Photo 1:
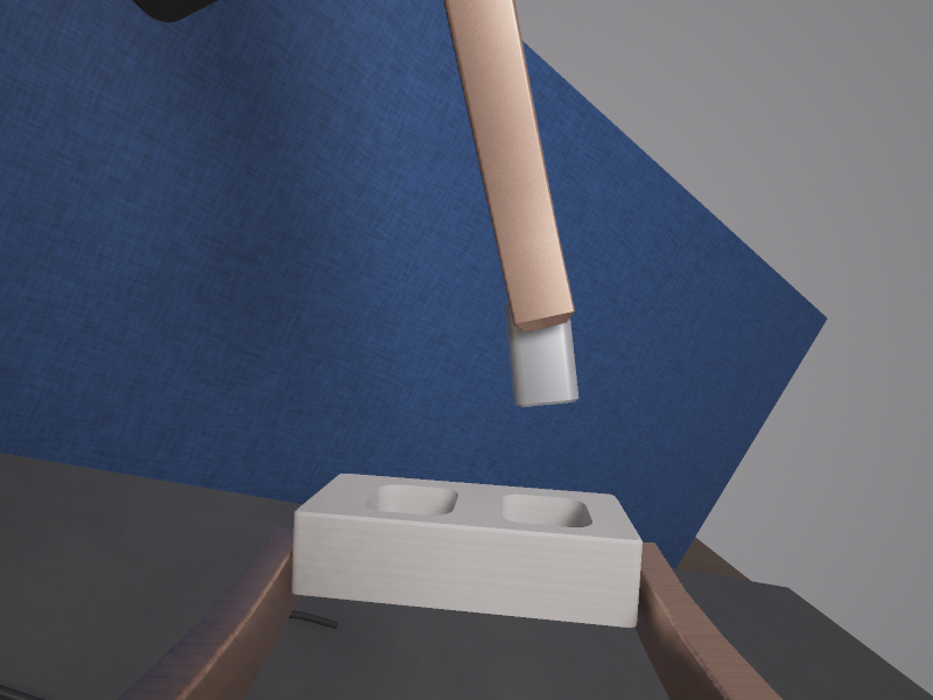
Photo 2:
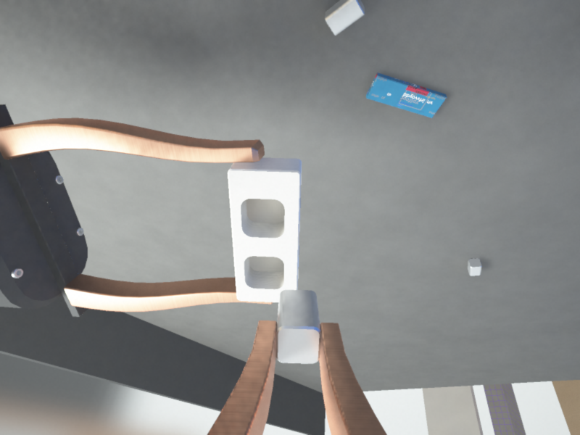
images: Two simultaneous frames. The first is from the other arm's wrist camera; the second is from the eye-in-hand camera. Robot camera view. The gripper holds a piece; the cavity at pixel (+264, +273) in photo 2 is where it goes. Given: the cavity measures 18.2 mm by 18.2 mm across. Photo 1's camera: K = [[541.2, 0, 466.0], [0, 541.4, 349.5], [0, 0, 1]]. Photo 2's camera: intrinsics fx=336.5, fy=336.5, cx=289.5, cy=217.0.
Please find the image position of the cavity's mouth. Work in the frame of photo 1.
(544, 509)
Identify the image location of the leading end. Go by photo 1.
(545, 401)
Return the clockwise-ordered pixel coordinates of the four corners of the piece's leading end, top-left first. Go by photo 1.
(517, 401), (571, 396), (577, 401), (517, 407)
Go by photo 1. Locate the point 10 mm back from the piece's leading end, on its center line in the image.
(540, 359)
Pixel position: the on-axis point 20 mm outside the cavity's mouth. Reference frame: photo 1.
(550, 414)
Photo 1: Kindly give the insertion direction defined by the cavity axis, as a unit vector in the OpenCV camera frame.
[-0.05, 1.00, 0.04]
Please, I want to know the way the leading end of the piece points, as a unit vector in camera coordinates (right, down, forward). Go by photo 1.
[0.11, 0.99, 0.00]
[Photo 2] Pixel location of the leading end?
(297, 305)
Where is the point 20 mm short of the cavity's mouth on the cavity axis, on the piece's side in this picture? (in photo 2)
(258, 303)
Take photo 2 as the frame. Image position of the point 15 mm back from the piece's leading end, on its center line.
(298, 328)
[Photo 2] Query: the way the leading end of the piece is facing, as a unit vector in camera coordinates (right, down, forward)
[0.01, -0.31, 0.95]
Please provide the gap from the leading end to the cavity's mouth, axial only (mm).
20.4 mm
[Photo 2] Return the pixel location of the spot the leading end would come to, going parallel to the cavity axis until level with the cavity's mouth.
(298, 274)
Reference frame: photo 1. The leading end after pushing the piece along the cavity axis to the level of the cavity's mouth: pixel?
(540, 487)
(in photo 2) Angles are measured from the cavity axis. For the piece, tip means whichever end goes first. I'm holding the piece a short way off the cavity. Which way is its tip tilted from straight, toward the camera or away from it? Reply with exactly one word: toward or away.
away
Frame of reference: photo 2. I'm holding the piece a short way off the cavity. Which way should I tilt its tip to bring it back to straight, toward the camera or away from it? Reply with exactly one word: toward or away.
toward
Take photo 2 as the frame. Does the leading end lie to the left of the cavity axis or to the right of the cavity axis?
Right
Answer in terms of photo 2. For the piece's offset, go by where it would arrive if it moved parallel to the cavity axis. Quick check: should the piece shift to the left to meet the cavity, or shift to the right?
It should shift to the left.
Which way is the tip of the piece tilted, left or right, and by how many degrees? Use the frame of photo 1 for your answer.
Right, 9 degrees
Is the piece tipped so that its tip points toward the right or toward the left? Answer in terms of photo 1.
Its tip points toward the right.
